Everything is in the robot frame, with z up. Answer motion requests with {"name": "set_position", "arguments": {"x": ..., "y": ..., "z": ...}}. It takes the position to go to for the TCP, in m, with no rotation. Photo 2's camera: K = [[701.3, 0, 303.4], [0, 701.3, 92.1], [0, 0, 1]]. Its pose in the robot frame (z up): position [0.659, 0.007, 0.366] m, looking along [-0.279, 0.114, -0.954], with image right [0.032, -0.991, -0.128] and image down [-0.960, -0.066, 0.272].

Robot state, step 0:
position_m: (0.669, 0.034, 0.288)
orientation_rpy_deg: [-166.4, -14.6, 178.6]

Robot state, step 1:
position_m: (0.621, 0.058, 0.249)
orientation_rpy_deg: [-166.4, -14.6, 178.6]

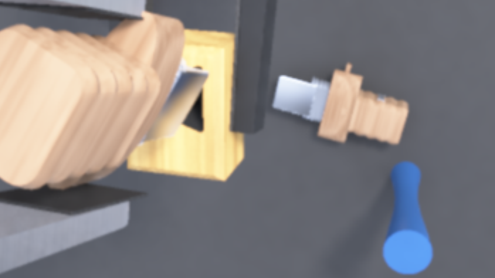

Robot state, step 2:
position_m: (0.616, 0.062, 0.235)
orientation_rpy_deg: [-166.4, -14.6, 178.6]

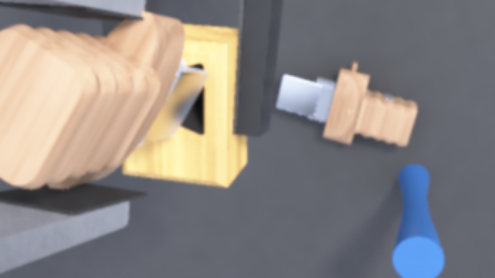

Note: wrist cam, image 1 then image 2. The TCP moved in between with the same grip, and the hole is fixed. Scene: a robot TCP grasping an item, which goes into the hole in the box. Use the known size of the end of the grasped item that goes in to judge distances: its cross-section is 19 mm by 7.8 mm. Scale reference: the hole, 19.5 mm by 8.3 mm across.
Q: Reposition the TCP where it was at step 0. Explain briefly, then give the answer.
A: Now at (0.616, 0.062, 0.235)
Move by (0.053, -0.028, 0.053)
x: 0.616 + 0.053 = 0.669
y: 0.062 - 0.028 = 0.034
z: 0.235 + 0.053 = 0.288
Final answer: {"name": "set_position", "arguments": {"x": 0.669, "y": 0.034, "z": 0.288}}

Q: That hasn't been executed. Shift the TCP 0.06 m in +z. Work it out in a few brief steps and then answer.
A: Now at (0.616, 0.062, 0.235)
Move by (0.000, 0.000, 0.060)
x: 0.616 + 0.000 = 0.616
y: 0.062 + 0.000 = 0.062
z: 0.235 + 0.060 = 0.295
Final answer: {"name": "set_position", "arguments": {"x": 0.616, "y": 0.062, "z": 0.295}}
